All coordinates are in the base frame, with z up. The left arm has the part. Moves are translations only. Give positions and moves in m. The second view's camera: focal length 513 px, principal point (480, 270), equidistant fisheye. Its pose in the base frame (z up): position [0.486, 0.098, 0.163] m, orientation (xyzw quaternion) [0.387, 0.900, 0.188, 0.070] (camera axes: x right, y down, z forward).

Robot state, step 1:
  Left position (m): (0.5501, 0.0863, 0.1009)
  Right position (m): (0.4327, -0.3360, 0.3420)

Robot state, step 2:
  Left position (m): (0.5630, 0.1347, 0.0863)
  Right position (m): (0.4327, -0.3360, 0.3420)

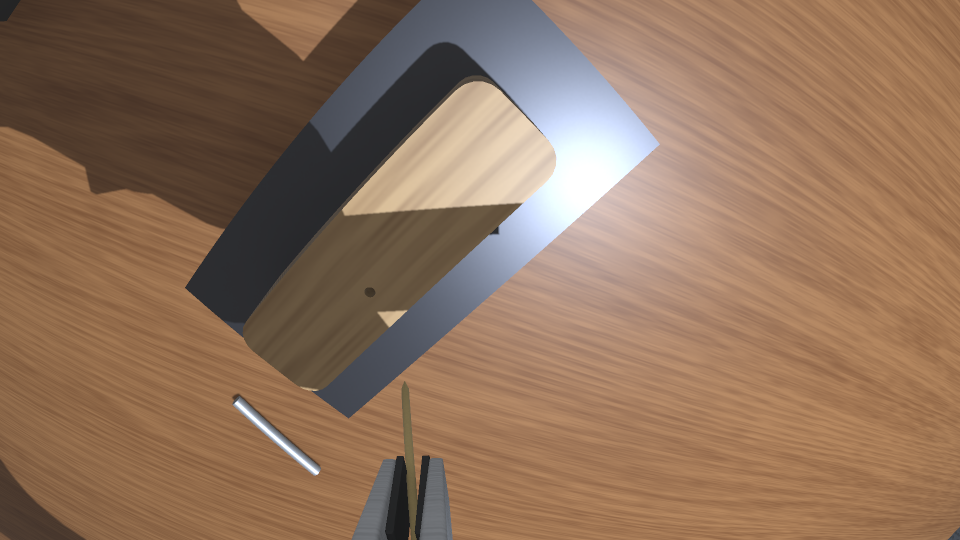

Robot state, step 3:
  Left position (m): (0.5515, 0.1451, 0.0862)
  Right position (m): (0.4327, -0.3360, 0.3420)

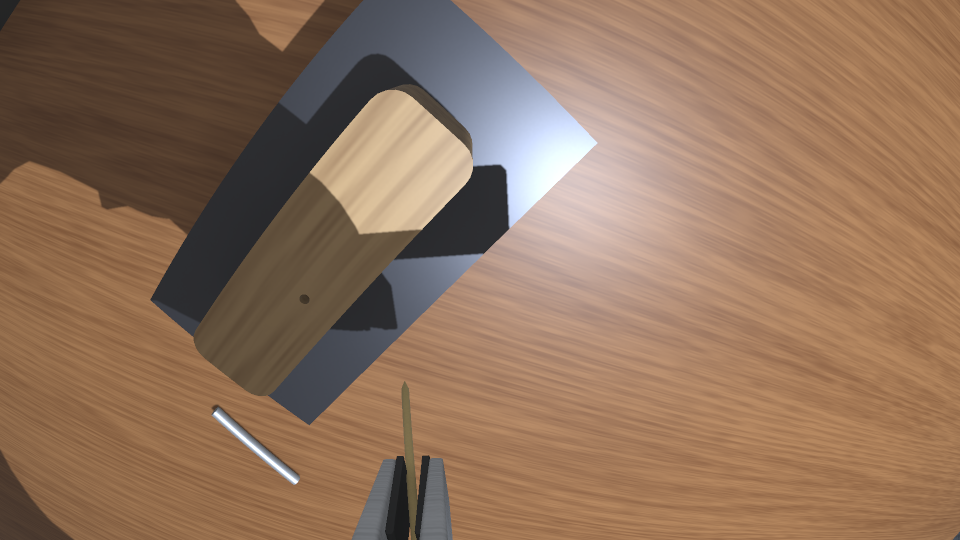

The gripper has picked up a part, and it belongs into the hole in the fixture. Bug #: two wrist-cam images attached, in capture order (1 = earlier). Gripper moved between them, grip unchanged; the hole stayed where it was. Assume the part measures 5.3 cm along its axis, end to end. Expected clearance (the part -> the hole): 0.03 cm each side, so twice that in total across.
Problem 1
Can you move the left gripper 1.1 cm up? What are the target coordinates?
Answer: (0.5515, 0.1451, 0.0972)
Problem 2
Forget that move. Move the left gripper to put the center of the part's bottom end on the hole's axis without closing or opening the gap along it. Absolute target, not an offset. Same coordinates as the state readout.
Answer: (0.5505, 0.1128, 0.0862)
